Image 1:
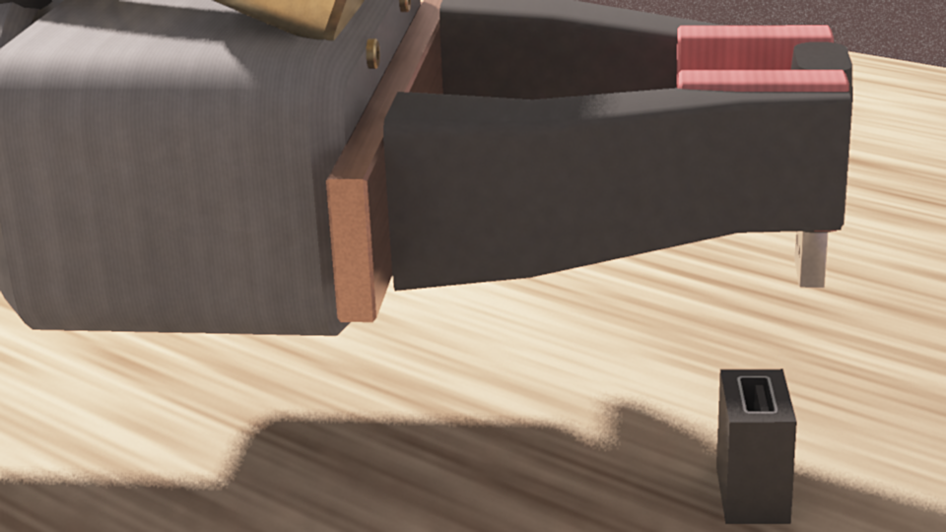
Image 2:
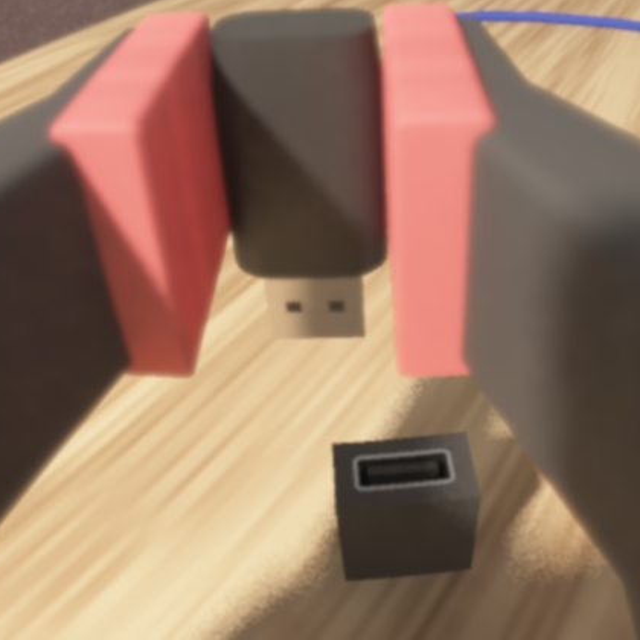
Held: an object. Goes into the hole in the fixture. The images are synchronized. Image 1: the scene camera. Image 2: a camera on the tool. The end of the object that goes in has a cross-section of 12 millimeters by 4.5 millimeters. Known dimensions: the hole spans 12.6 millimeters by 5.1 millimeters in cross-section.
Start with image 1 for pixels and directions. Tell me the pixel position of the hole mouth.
[757, 394]
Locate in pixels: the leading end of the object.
[809, 274]
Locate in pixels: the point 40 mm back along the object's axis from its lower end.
[822, 63]
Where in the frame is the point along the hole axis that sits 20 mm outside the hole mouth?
[761, 295]
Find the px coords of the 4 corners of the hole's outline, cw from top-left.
[739, 377], [767, 377], [775, 412], [746, 412]
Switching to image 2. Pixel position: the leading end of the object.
[319, 328]
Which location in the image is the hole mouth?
[403, 470]
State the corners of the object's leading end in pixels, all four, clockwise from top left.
[275, 317], [365, 315], [366, 338], [271, 340]
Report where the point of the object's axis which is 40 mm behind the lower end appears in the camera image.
[293, 33]
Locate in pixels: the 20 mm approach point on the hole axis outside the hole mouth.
[402, 373]
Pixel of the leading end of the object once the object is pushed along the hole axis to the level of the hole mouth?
[330, 423]
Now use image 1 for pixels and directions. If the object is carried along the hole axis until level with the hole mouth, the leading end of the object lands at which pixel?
[803, 368]
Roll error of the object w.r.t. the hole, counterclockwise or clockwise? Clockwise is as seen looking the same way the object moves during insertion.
Clockwise
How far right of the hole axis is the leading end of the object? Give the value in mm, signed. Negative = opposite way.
8
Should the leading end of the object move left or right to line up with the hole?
Left
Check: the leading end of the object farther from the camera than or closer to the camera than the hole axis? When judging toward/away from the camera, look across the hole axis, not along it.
Farther
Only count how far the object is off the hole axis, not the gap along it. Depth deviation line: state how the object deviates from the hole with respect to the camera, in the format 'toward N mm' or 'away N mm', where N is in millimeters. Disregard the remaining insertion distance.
away 11 mm
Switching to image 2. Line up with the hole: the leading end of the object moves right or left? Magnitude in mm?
Right, 10 mm
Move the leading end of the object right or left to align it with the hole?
Right
